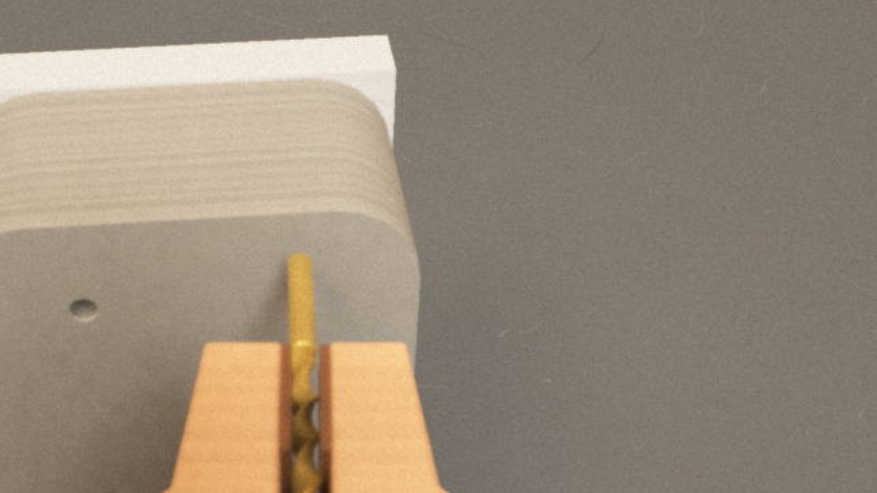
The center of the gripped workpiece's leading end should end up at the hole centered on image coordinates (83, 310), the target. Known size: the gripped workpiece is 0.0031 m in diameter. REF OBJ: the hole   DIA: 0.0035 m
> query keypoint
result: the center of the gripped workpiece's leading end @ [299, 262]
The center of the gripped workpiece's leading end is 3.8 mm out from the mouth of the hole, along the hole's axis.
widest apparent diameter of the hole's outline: 26 px
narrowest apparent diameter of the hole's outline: 19 px
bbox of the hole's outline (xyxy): [70, 300, 96, 320]
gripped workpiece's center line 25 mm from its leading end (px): [302, 353]
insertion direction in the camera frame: [-0.09, -0.64, 0.76]
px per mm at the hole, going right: 7.5
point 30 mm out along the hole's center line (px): [74, 478]
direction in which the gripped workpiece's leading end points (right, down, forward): [-0.02, -0.41, 0.91]
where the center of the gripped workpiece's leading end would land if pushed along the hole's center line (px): [297, 244]
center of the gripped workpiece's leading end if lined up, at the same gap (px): [82, 329]

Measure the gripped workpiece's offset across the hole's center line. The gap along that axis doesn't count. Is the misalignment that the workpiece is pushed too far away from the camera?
No

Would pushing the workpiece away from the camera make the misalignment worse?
No

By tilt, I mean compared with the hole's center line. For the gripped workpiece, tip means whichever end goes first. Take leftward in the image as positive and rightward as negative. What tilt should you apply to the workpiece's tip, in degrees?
4°

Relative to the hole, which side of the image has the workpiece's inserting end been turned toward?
Right

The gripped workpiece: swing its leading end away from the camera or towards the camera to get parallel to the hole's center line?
towards

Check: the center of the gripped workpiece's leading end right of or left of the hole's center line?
right
